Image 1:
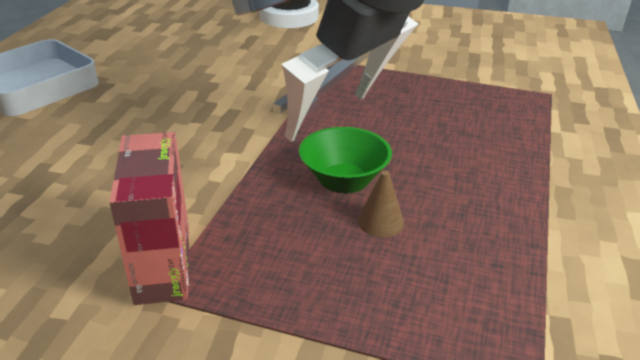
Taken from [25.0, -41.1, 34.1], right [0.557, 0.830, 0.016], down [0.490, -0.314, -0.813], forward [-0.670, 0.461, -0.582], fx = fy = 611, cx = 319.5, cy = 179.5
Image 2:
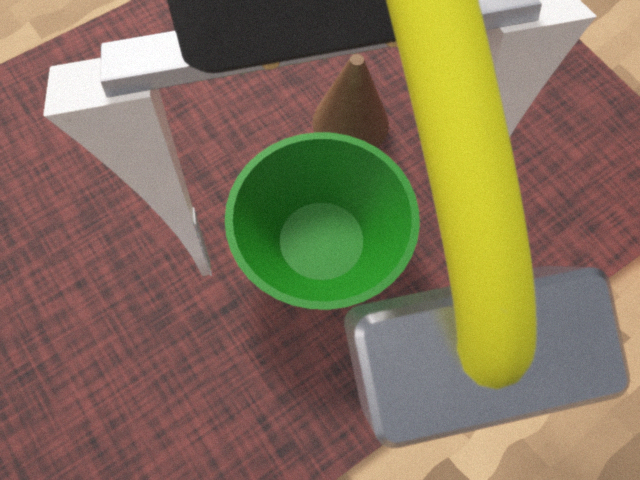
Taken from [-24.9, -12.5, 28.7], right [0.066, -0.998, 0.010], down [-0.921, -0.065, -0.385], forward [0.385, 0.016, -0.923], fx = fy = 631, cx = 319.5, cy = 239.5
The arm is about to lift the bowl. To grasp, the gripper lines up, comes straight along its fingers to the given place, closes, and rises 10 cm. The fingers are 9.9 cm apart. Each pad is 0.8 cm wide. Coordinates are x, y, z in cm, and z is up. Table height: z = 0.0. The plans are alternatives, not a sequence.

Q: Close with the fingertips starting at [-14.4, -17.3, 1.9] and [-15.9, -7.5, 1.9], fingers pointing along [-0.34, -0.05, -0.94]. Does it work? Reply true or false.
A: true

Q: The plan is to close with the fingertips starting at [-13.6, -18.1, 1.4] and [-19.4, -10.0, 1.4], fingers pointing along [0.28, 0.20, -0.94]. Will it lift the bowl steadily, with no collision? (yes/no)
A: no

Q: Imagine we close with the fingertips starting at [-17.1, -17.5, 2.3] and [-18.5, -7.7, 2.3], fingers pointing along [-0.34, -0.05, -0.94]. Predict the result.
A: A finger catches its edge, and pushes it aside.

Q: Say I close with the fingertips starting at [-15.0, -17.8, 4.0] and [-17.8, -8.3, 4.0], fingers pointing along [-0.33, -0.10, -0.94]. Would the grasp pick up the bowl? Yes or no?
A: No

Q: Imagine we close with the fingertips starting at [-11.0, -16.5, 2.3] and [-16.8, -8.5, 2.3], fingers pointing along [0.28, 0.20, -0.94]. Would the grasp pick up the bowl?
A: Yes

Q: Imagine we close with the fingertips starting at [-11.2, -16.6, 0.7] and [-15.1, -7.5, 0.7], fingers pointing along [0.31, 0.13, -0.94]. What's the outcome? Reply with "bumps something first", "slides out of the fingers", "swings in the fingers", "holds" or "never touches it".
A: holds

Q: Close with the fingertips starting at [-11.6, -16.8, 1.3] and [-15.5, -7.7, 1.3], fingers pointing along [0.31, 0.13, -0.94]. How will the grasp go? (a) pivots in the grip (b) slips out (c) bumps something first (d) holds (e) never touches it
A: d

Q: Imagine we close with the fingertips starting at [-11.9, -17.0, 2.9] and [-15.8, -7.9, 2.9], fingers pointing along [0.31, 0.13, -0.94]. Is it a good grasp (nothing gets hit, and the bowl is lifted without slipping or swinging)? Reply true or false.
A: true

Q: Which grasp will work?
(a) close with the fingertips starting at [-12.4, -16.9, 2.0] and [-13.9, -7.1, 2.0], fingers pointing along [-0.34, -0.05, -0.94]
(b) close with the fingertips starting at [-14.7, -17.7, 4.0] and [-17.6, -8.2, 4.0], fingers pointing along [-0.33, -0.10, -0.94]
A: (a)
